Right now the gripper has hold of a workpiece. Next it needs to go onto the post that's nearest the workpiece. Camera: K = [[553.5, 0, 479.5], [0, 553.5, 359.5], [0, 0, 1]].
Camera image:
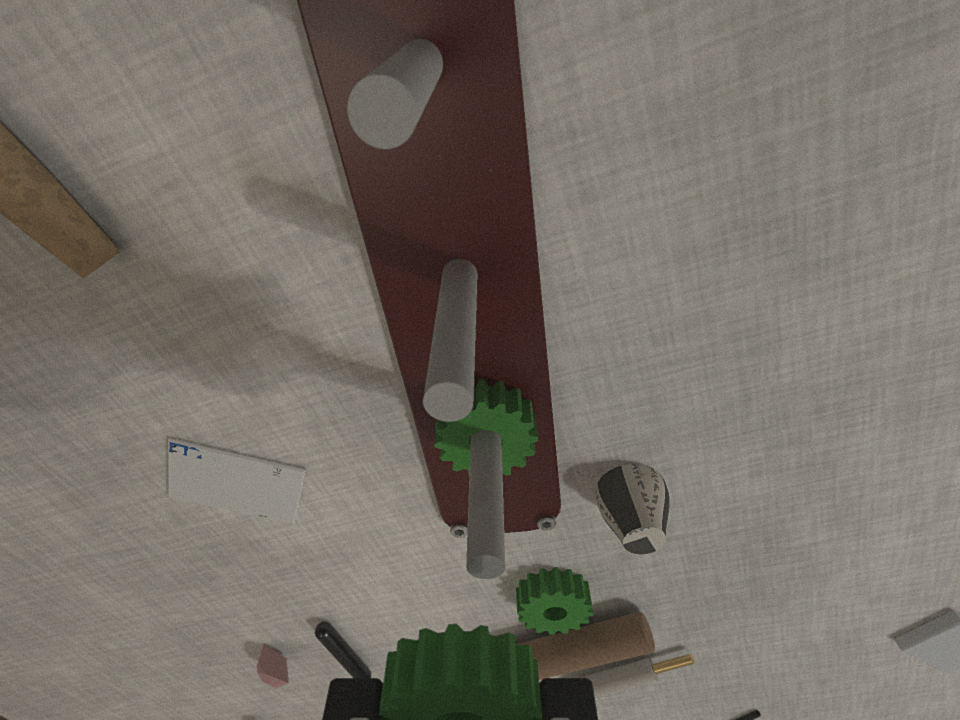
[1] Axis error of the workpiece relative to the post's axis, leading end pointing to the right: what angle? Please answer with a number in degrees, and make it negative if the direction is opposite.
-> -1

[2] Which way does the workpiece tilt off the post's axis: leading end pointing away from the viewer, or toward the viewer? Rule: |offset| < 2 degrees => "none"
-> none

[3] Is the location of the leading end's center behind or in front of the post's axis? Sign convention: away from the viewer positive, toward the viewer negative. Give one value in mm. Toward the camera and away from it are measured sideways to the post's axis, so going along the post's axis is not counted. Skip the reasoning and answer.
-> +2

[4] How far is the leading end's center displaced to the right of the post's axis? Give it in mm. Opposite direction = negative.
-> -4

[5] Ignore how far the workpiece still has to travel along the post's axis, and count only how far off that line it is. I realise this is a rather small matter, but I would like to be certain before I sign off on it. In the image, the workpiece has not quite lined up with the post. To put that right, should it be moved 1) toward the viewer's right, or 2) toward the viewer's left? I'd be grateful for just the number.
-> 1

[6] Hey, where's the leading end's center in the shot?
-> [461, 664]

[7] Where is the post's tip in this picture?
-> [485, 567]

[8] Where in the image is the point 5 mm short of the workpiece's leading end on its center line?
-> [461, 693]

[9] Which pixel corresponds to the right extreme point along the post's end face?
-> [505, 567]

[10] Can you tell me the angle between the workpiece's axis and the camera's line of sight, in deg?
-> 64 degrees

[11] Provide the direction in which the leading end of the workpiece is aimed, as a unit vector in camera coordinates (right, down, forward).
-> [0.00, -0.57, 0.82]

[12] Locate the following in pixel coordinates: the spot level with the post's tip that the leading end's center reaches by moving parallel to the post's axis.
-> [465, 571]

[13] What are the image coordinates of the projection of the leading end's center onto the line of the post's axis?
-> [485, 660]
